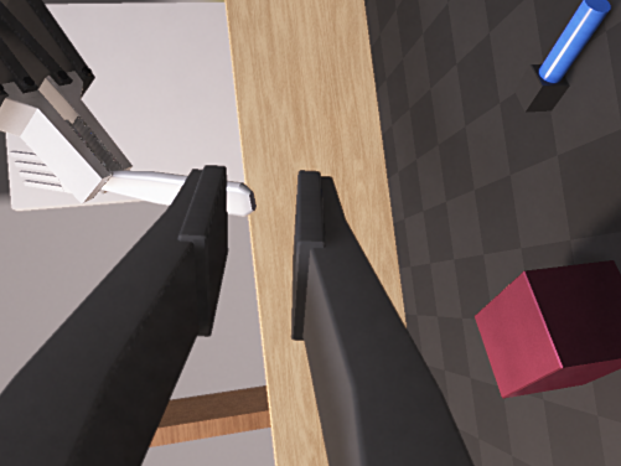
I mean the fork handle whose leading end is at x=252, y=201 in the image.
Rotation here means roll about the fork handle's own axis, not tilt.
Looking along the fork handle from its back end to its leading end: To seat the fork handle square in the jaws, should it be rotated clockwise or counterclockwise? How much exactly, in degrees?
counterclockwise, 11°

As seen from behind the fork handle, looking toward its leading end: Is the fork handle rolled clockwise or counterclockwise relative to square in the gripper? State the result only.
clockwise

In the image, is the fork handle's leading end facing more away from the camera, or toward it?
toward
